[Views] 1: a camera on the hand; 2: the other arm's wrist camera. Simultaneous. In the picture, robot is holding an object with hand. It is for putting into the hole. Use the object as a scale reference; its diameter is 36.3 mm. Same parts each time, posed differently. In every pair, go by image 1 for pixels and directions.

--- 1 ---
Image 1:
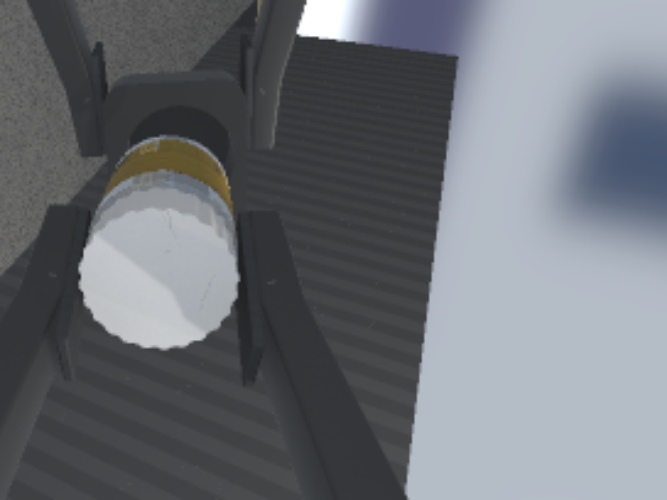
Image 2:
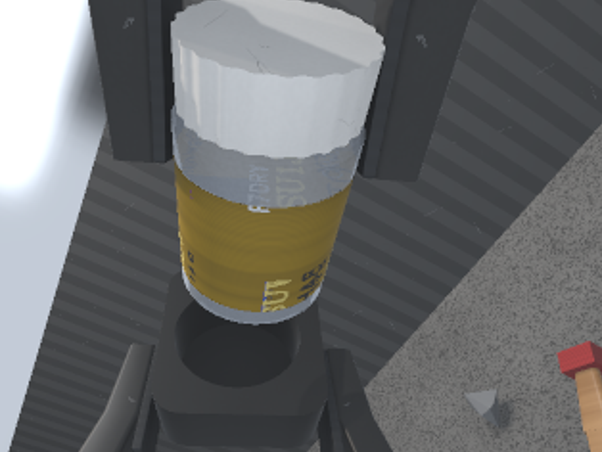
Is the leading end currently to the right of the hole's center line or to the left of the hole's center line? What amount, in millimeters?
Left, 4 mm

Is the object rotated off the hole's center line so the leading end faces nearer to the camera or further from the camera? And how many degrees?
0 degrees

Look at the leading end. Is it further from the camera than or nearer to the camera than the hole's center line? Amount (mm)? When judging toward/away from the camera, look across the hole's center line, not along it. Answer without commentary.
Further, 3 mm

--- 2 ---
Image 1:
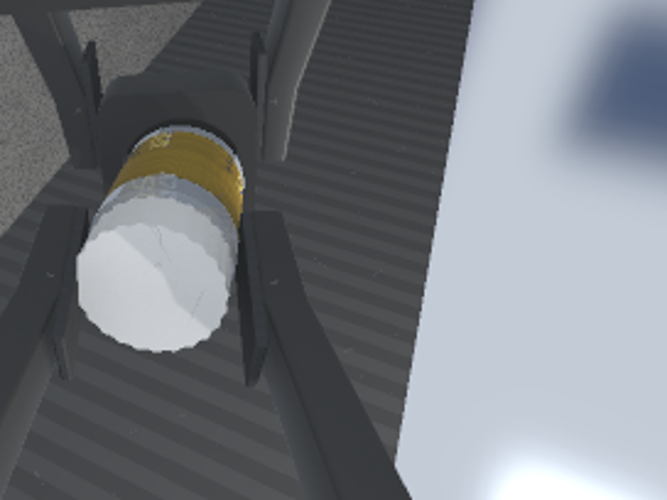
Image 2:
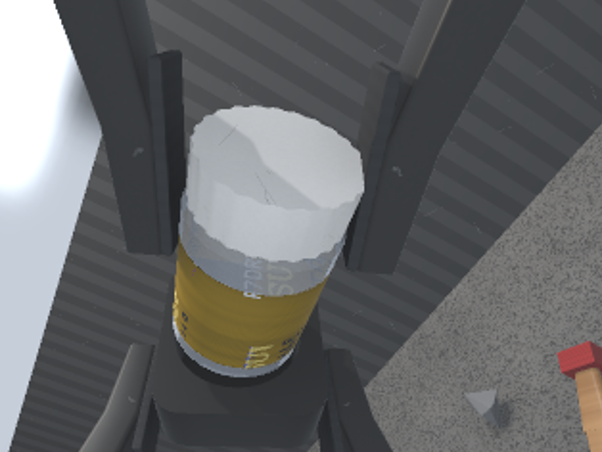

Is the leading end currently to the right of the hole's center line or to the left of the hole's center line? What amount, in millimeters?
Right, 1 mm

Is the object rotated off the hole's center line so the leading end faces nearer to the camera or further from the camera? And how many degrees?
Further, 1 degree

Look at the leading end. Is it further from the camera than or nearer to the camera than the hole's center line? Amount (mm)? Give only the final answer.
0 mm

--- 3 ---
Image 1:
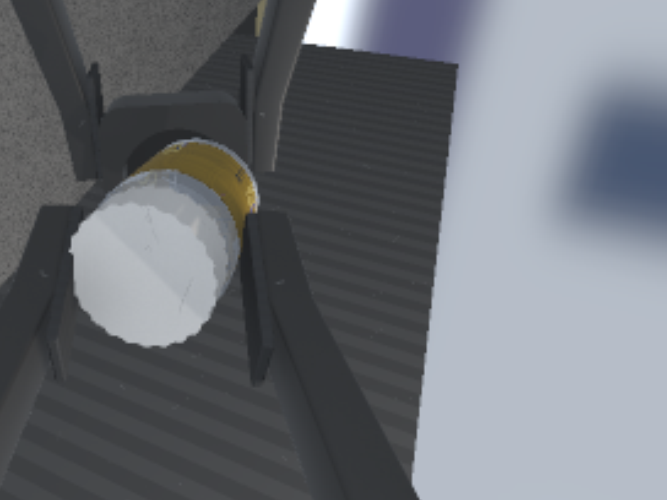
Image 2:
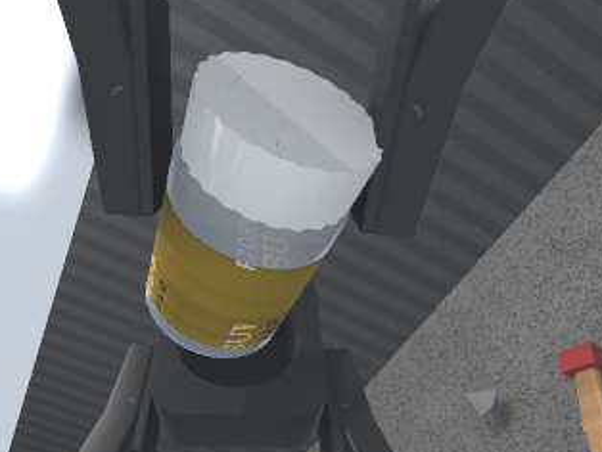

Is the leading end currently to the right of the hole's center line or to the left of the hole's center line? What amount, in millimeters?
Right, 7 mm

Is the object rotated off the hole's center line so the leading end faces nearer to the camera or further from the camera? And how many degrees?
Further, 3 degrees

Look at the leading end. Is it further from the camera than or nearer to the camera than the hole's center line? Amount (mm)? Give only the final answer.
Nearer, 1 mm

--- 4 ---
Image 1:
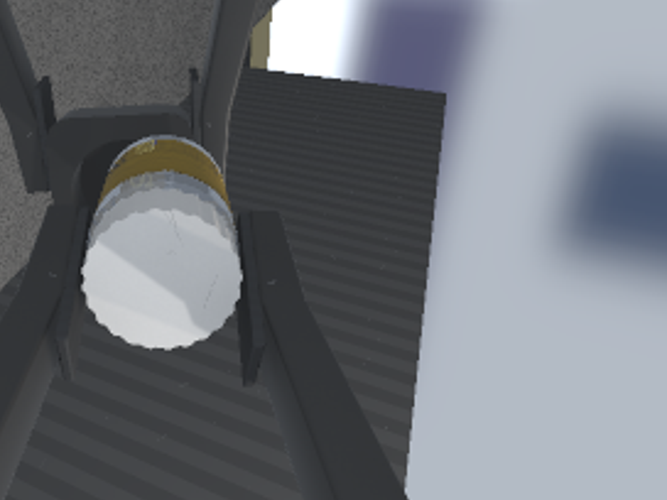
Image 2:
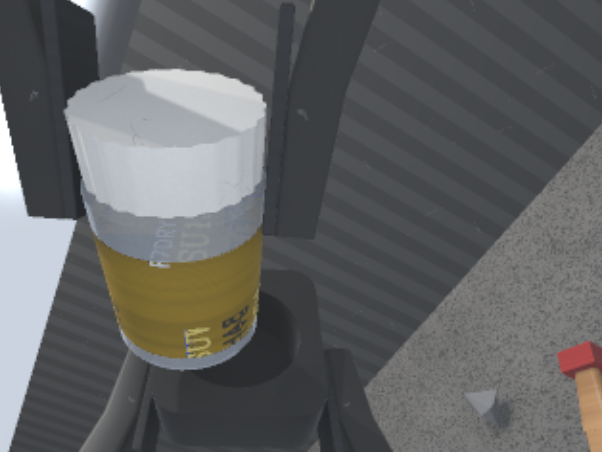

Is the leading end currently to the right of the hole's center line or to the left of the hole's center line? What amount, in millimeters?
Right, 12 mm

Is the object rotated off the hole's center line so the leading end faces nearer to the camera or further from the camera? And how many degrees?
Nearer, 4 degrees

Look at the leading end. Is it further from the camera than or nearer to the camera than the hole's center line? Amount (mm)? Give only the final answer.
Nearer, 7 mm

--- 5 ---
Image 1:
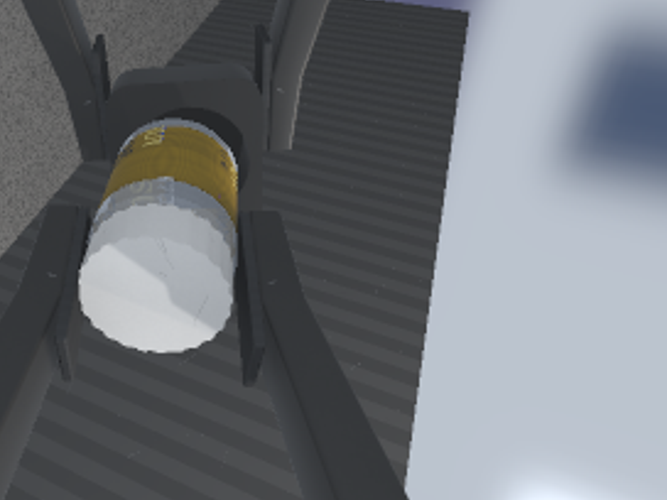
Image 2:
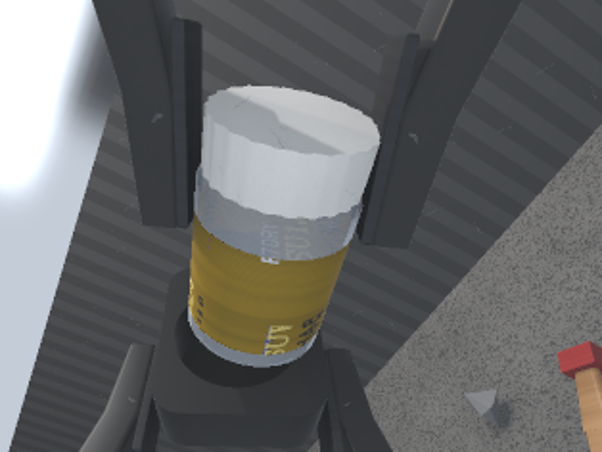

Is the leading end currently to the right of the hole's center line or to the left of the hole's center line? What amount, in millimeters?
Left, 4 mm

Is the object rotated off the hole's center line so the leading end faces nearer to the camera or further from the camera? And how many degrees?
Nearer, 7 degrees

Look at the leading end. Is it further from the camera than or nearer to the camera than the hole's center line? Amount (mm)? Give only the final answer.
Nearer, 1 mm

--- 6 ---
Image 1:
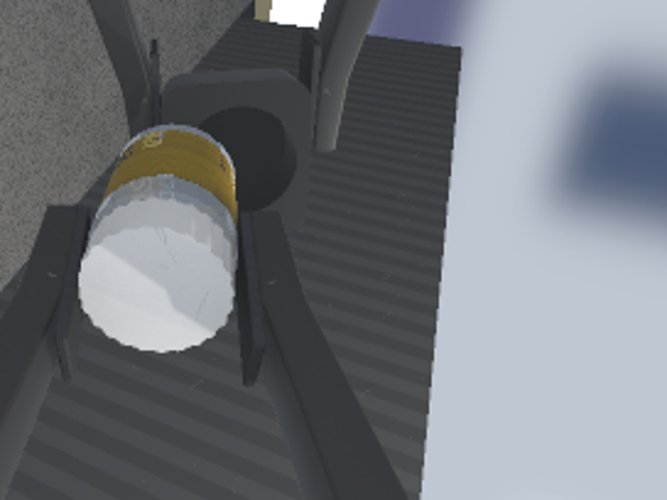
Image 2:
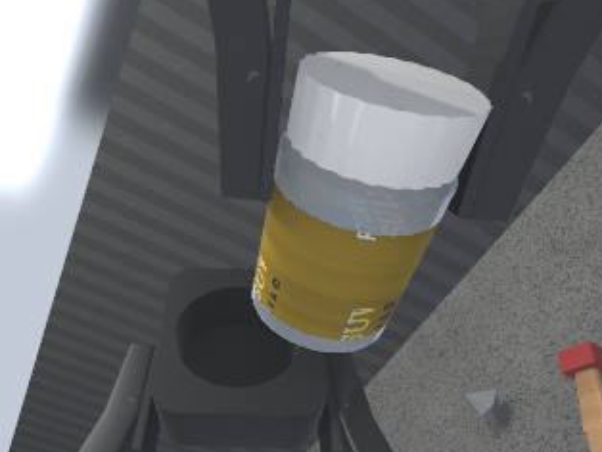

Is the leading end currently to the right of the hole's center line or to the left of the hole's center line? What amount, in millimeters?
Left, 21 mm

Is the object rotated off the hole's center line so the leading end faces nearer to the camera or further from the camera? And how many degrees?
Nearer, 5 degrees
